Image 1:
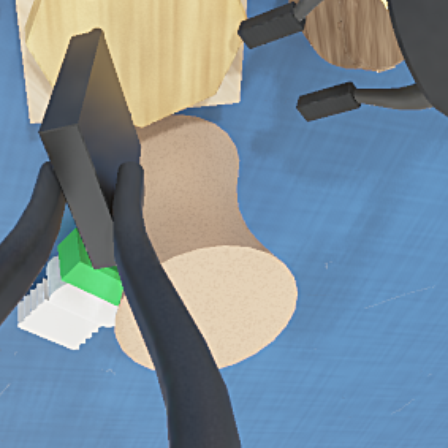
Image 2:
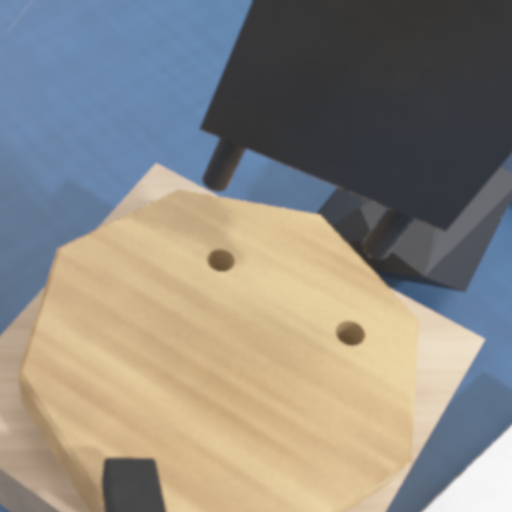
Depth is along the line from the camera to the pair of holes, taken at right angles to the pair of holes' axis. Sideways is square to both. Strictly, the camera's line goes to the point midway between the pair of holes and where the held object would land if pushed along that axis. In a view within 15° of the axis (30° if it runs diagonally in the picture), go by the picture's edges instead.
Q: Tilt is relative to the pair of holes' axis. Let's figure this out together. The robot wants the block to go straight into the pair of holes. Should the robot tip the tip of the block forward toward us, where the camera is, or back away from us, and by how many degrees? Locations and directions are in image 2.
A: Back away from us, 10 degrees.
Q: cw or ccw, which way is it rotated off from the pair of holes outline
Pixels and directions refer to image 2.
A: ccw
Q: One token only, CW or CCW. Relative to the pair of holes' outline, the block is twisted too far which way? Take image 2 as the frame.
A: CCW
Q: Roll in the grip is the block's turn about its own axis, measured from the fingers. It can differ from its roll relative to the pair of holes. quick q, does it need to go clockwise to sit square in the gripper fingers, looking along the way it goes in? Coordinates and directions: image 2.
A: yes
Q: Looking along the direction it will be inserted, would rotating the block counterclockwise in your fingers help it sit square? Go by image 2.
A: No
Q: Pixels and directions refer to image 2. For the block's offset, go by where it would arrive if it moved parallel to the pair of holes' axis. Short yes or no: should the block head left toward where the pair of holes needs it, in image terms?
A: No
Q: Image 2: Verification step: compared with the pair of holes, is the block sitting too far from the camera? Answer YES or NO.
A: NO
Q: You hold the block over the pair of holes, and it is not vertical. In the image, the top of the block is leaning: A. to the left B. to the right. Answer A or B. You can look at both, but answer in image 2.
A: B
